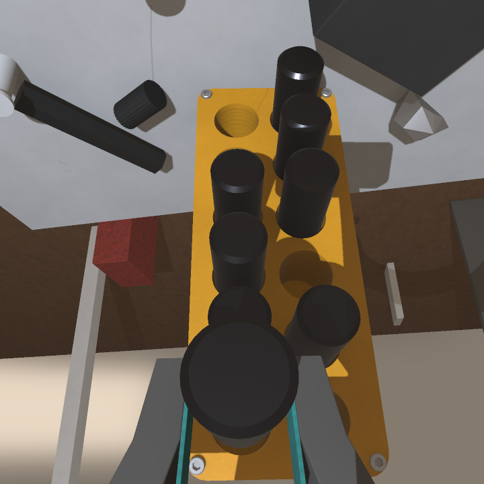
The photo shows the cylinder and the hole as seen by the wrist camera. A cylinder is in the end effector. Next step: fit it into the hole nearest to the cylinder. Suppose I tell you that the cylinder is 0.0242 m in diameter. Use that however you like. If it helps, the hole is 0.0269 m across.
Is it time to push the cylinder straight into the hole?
Yes. It's lined up and straight, so slide it straight in.
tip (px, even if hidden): [239, 412]
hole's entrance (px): [241, 420]
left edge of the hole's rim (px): [209, 420]
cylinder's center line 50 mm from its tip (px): [239, 395]
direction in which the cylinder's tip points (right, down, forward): [0.00, 0.45, 0.89]
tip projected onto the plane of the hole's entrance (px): [240, 418]
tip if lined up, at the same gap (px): [241, 415]
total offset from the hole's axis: 0.9 mm
